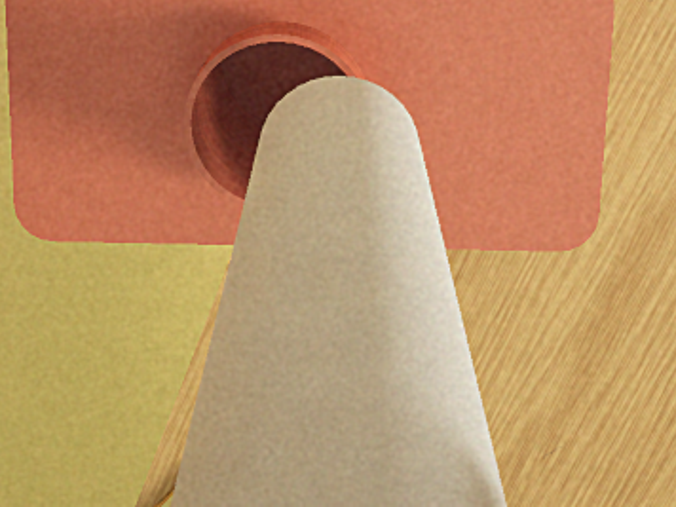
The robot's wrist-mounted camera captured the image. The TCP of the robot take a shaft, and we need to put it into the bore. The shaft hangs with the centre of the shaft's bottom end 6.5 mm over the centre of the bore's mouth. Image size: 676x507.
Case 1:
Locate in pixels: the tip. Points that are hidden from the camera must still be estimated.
(339, 149)
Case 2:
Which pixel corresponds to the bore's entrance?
(277, 125)
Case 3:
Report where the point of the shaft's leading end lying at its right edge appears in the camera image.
(408, 155)
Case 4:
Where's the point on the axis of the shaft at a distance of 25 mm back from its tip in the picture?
(339, 211)
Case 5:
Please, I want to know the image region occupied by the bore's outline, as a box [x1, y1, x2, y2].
[191, 42, 363, 206]
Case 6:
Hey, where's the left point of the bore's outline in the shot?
(191, 117)
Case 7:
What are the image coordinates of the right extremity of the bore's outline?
(363, 133)
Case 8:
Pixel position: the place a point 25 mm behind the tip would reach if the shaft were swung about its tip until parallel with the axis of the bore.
(339, 211)
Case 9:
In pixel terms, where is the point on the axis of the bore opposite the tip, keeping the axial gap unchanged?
(275, 138)
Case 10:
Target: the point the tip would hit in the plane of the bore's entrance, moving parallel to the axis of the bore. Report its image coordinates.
(339, 135)
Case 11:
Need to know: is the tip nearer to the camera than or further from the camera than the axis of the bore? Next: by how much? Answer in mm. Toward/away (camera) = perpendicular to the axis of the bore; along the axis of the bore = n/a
1.0 mm further
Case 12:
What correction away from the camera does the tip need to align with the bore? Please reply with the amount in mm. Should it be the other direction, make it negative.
-1.0
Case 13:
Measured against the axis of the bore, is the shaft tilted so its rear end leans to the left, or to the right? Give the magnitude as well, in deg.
0°
